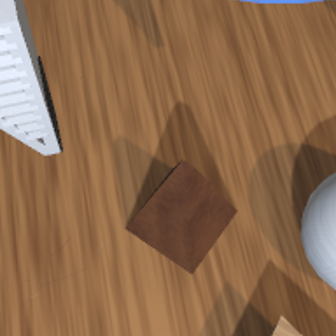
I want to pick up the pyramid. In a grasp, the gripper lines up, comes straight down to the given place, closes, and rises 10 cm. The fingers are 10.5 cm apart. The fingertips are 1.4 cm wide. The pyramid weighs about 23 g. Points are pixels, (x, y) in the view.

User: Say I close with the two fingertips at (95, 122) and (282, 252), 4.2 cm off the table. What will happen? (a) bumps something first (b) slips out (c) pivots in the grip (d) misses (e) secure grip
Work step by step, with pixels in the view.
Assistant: Way in: clear.
The fingers overlap it by 1.6 cm from their tips.
Width at the pads: 1.5 cm
Once gripped, the pads press on it about 15° from head-on.
Weight: about 23 g
Center of mass: (182, 206), 0.0 cm horizontally from the middle of where it's gripped
The pads can hold that.
Answer: e
